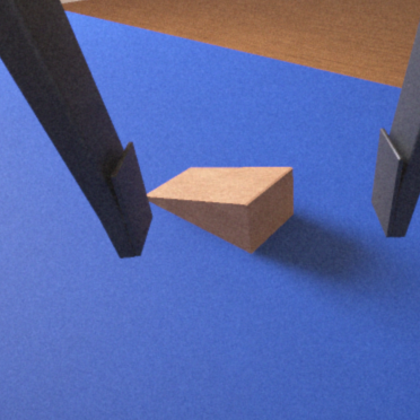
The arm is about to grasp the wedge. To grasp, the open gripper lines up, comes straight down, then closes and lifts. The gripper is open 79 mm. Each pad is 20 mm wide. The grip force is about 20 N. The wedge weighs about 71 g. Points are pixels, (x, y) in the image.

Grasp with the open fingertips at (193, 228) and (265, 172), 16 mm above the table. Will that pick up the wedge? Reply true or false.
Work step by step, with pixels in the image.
Way in: clear.
The fingers overlap it by 16 mm from their tips.
Width at the pads: 49 mm
Once gripped, the pads press on it head-on.
Weight: about 71 g
Center of mass: (230, 198), 3 mm horizontally from the middle of where it's gripped
The pads can hold that.
Answer: true
